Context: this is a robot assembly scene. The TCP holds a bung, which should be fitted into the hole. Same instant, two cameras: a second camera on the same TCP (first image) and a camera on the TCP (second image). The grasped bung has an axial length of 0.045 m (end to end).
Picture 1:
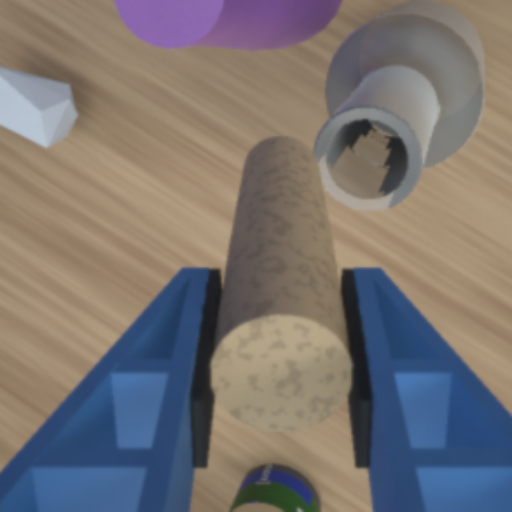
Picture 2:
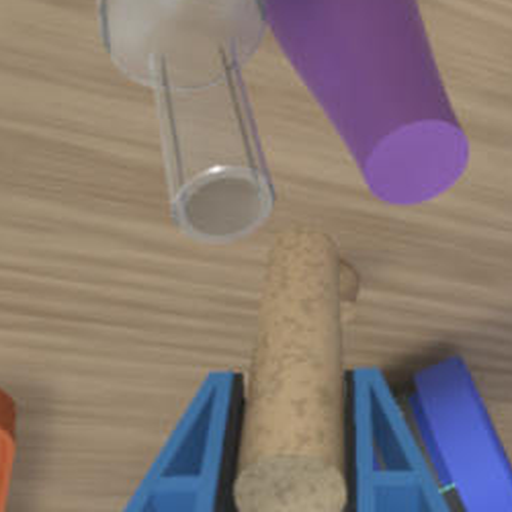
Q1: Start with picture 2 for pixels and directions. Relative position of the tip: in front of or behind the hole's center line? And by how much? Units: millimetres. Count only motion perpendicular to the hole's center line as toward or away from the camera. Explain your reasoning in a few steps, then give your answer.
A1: Picture 2: tip at [303, 254], hole at [224, 207]
Picture 1: tip at [281, 170], hole at [366, 159]
Let g be the gap along the axis, d the offset away from picture 2's camera, and s the offset to the right in picture 2
s ≈ 10.7 mm
In picture 2 it looks 10.5 mm out along the axis: 0.7 g + 0.72 d - 0.03 s = 10.5
In picture 1 it looks 7.6 mm out along the axis: 0.29 g - 0.8 d + 0.52 s = 7.6
Solving: g = 13.2 mm, d = 2.2 mm
=> Behind, 2.2 mm

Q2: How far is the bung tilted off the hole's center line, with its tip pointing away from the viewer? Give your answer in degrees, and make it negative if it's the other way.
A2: 11

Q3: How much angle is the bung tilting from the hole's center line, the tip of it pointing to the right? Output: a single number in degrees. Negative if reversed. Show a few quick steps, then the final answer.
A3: Tip at [303, 254]
30 mm back along its center line: [295, 397]
If it were straight, that would be at [350, 414]
The difference has a component of 49.6 px to the left
At about 7.45 px/mm, that's 49.6 / 7.45 = 6.7 mm
Its back end leans asin(6.7 / 30) = 13° that way, so its tip points to the right
=> 13
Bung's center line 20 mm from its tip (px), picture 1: [281, 240]
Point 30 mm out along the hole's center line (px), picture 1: [332, 220]
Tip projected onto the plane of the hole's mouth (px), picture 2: [286, 199]
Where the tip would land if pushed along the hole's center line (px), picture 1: [301, 149]
